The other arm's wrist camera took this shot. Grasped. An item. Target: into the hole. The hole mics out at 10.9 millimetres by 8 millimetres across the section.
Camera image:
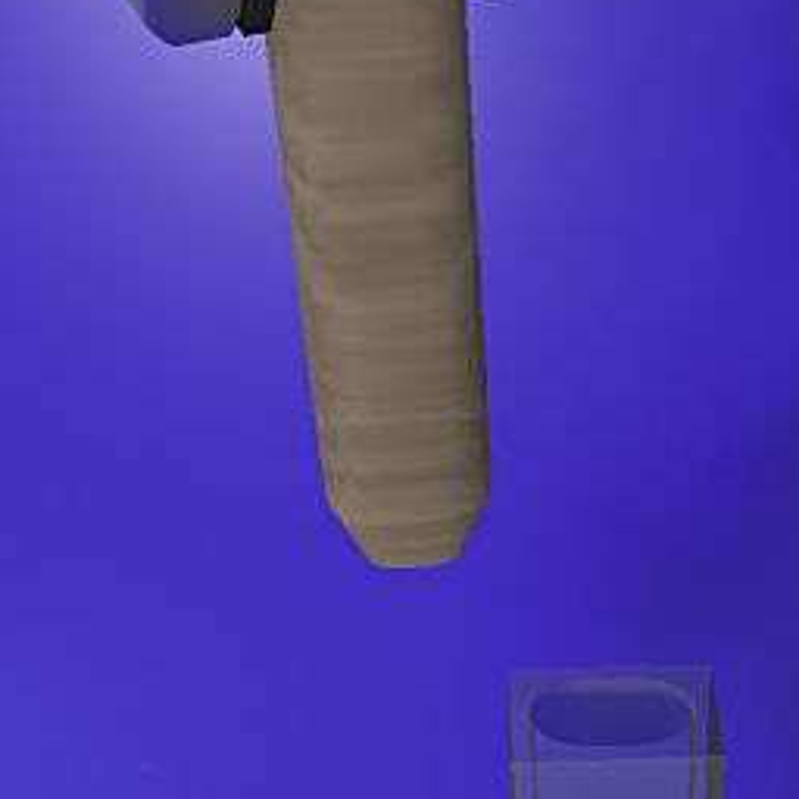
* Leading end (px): x=415, y=549
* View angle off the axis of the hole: 56°

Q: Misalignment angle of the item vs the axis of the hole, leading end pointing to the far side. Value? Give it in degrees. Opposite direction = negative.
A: 1
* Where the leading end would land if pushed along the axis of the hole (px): x=431, y=715

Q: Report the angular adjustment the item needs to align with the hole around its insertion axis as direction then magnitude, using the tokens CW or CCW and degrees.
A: CW 8

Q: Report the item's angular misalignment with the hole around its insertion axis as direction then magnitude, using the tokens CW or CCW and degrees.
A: CCW 8
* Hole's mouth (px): x=613, y=711
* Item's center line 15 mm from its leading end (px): x=392, y=302
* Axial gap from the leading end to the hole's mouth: 11.9 mm

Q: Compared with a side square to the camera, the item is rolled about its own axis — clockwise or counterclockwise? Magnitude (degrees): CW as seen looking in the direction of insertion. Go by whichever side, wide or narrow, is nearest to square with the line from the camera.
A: 3° counterclockwise
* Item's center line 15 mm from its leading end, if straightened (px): x=391, y=299

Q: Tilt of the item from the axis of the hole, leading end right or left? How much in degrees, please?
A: 0°

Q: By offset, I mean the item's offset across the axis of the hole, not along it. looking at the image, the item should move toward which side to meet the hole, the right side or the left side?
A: the right side

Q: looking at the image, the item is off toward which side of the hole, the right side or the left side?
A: the left side
